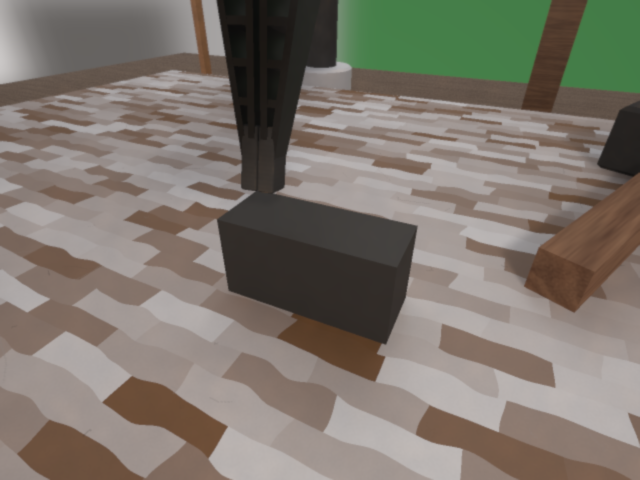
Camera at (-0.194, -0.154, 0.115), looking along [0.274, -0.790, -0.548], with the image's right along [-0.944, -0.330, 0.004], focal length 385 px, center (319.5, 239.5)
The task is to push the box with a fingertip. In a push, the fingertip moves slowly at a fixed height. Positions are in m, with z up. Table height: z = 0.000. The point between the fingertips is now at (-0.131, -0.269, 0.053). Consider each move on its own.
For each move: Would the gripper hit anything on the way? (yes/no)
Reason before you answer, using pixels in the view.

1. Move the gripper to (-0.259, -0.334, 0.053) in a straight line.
Path of the gripper's tip: (263, 188) to (615, 169)
Height above the table: 0.053 m to 0.053 m
Nothing is in the way.
Answer: no

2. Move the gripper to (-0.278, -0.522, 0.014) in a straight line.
Path of the gripper's tip: (263, 188) to (559, 132)
Height above the table: 0.053 m to 0.014 m
Nothing is in the way.
Answer: no
